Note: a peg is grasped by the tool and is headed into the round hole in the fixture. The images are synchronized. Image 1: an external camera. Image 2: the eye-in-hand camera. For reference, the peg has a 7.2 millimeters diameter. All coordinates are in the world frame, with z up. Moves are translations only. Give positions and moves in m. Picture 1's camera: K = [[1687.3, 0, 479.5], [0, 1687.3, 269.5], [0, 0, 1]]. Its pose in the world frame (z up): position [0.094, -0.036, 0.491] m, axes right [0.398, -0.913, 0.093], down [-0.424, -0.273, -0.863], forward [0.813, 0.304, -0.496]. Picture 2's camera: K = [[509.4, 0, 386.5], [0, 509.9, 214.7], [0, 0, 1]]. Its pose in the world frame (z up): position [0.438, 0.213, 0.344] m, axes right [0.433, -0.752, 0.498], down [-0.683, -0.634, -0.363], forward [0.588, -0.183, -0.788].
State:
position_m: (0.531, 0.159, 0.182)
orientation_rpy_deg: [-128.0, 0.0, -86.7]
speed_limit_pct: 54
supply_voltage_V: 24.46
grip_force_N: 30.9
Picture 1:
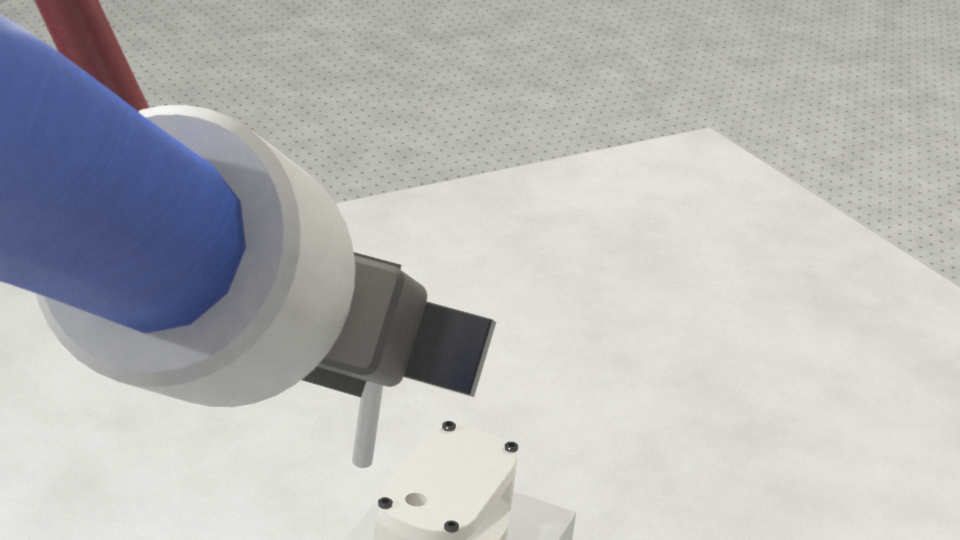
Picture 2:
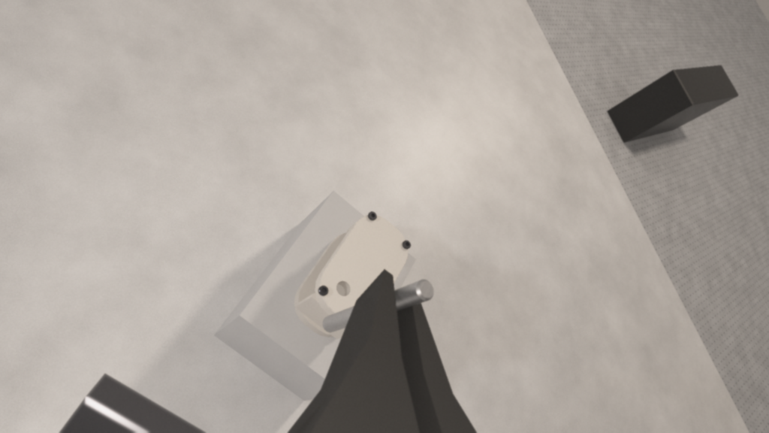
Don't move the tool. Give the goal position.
(0.531, 0.159, 0.182)

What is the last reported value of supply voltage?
24.46 V

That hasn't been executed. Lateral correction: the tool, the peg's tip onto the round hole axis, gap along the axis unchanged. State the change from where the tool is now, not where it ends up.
(0.038, -0.006, 0.000)
